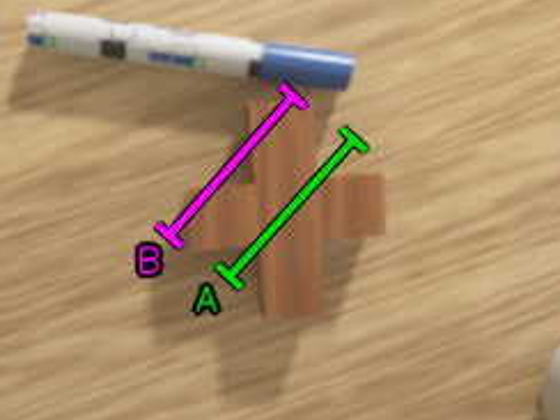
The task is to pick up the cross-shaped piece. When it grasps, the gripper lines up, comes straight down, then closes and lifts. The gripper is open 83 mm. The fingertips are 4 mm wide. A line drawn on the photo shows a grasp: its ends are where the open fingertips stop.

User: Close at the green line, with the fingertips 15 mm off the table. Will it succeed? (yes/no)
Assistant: yes
